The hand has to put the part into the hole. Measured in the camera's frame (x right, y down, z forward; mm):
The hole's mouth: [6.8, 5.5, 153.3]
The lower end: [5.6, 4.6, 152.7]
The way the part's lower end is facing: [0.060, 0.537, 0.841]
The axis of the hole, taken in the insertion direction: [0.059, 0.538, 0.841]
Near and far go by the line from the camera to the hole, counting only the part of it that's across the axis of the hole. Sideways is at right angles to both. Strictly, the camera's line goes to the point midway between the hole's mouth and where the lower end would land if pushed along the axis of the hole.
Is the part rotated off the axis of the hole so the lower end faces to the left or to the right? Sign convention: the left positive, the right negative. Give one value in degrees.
0

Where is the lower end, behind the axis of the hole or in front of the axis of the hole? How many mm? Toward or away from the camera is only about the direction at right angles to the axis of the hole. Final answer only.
behind, 0.4 mm

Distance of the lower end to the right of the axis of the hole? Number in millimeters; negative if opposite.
-1.2

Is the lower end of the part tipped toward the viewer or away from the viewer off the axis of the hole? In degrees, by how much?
0 deg
